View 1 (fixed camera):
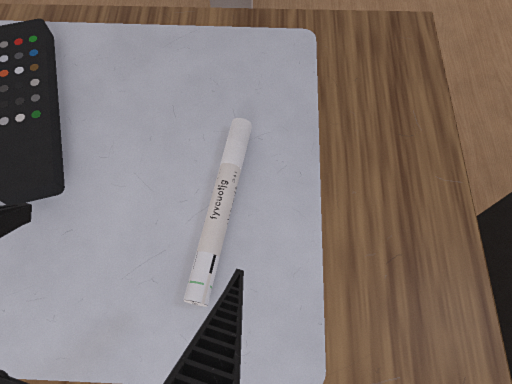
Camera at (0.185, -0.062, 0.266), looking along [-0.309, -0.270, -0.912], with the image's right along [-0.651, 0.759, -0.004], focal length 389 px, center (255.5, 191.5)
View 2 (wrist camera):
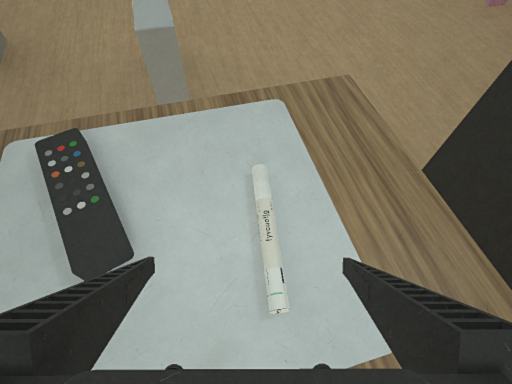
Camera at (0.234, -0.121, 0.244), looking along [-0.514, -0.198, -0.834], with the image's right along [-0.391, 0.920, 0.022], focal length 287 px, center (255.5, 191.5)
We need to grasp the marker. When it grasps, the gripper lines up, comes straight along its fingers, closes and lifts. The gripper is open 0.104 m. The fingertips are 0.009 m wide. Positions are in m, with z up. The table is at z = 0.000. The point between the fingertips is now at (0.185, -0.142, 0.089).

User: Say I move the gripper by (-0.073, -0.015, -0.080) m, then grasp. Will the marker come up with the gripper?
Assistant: Yes
